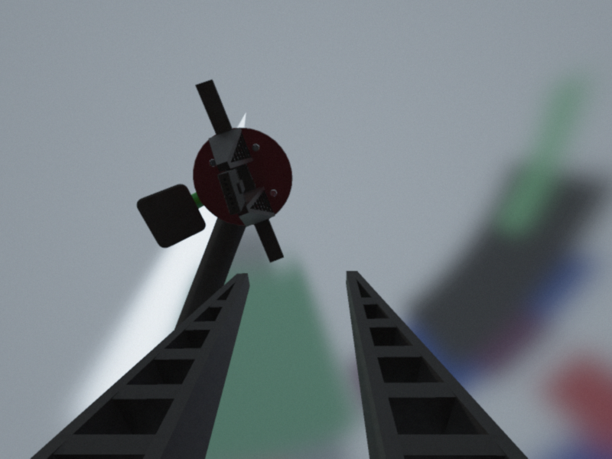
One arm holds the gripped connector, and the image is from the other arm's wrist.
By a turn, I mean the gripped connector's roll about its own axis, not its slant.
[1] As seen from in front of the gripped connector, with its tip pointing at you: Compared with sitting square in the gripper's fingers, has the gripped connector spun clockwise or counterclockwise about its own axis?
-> Clockwise
